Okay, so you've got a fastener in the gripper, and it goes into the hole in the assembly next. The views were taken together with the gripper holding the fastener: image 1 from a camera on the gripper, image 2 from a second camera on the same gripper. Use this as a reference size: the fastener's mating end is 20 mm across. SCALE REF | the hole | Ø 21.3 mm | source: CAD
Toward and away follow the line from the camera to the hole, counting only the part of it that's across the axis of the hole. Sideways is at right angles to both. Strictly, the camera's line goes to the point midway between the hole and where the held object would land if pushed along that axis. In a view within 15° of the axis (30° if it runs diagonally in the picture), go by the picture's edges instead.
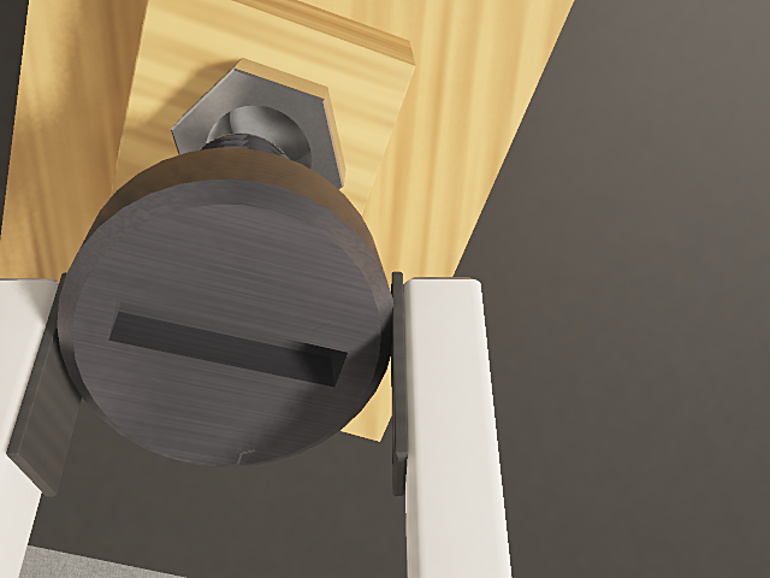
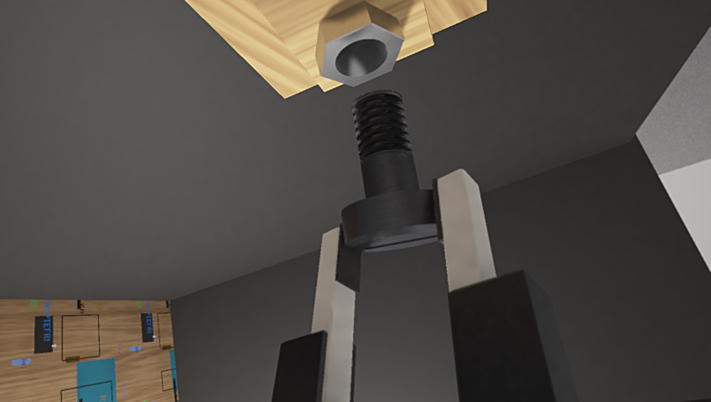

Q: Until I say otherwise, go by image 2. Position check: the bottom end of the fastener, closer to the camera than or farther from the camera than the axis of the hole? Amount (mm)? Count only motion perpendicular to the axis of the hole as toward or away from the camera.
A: Farther, 1.2 mm

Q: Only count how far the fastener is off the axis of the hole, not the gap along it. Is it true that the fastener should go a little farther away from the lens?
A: No
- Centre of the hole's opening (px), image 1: (258, 158)
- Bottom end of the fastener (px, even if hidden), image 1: (242, 185)
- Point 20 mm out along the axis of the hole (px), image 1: (242, 193)
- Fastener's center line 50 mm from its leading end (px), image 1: (232, 328)

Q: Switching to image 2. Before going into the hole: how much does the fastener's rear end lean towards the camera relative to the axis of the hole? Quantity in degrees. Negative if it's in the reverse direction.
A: -3.7

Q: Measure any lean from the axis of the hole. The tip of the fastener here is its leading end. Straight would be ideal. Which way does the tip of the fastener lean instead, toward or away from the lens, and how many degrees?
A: Toward the lens, 3.7°
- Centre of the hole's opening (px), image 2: (361, 58)
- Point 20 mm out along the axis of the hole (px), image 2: (374, 101)

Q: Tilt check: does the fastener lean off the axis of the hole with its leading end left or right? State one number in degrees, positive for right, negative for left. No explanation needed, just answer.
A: 6.8
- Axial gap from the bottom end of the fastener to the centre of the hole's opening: 19.9 mm
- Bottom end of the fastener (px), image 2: (376, 102)
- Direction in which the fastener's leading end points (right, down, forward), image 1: [-0.13, -0.46, 0.88]
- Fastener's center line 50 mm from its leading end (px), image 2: (398, 231)
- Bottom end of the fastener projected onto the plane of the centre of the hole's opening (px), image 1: (257, 151)
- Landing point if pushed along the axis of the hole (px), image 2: (363, 60)

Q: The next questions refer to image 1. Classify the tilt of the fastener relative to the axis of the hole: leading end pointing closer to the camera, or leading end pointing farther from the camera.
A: Farther
